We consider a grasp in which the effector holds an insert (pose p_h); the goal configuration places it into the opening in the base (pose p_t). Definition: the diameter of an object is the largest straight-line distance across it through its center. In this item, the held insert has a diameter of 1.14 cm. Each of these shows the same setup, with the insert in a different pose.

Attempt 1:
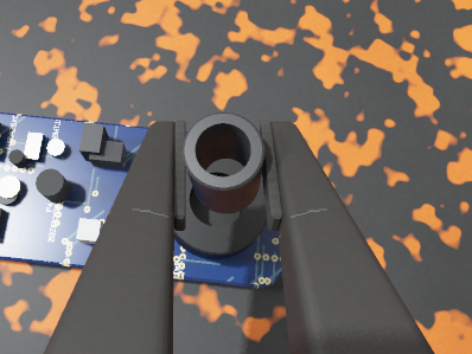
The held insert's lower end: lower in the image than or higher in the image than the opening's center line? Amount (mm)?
2.4 mm lower

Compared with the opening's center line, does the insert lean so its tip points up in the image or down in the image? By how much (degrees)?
0°

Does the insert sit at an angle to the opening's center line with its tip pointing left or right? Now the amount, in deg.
5° right

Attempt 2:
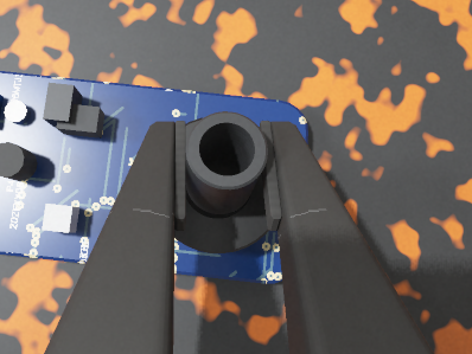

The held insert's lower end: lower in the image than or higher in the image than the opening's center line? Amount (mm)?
0.2 mm higher

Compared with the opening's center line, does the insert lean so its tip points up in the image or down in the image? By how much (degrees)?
10° down

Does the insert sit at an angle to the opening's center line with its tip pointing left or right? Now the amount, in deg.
0°

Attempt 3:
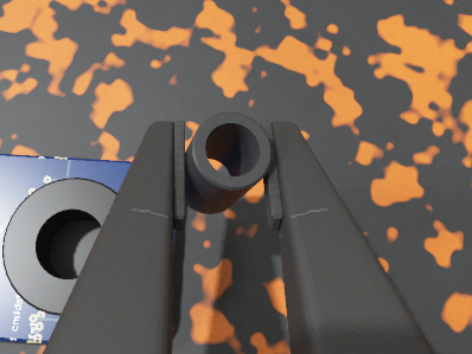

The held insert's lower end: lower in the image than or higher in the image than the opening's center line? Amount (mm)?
9.7 mm higher

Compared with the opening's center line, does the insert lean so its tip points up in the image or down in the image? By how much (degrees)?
0°

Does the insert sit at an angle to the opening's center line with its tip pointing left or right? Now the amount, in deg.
8° left
